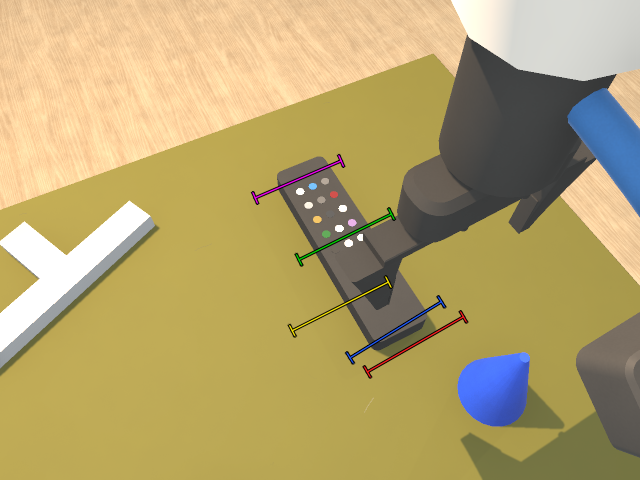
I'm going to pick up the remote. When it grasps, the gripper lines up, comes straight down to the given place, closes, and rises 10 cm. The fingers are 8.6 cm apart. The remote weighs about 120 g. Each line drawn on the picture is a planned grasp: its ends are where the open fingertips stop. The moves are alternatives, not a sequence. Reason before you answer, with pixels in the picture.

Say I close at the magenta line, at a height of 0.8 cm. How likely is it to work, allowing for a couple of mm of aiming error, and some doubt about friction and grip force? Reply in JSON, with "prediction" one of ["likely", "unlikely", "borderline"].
Open fingertips: (255, 197) and (341, 160)
Way in: clear.
The fingers overlap it by 1.0 cm from their tips.
Width at the pads: 4.5 cm
Once gripped, the pads press on it head-on.
Weight: about 120 g
Center of mass: (345, 245), 8.0 cm horizontally from the middle of where it's gripped
The pads can hold that.
Answer: {"prediction": "likely"}

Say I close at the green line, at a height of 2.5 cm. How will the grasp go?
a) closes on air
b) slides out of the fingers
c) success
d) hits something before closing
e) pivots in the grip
Open fingertips: (298, 259) and (391, 214)
Way in: clear.
Between the pads: nothing. They close 0.6 cm short of it.
Answer: a

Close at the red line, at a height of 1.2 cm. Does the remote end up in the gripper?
Open fingertips: (367, 371) and (463, 316)
Way in: clear.
Between the pads: nothing. They close 0.6 cm to the side of it.
Answer: No.
